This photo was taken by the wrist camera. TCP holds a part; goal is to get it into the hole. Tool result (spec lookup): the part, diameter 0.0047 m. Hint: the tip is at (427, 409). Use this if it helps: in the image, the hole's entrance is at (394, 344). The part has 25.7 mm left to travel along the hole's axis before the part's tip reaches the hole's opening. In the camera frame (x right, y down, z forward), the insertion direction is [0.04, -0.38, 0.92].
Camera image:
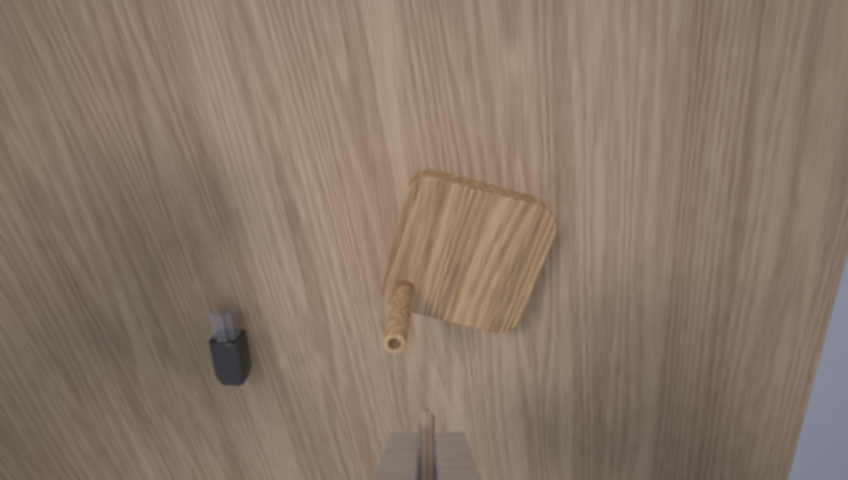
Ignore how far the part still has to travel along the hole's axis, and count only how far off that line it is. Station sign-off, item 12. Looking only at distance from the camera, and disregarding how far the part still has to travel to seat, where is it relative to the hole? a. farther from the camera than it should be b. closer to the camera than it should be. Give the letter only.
a
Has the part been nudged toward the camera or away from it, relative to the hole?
Away from it
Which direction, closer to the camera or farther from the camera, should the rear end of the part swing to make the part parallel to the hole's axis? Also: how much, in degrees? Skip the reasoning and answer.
closer, 2 degrees
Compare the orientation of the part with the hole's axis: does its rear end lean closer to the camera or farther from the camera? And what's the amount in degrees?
farther, 2 degrees
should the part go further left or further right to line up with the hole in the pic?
further left
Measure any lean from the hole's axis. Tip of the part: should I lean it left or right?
Right.
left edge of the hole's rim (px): (387, 343)
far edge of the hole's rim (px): (393, 349)
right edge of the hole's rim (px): (401, 344)
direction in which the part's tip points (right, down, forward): [0.00, -0.42, 0.91]
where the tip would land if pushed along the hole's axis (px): (429, 356)
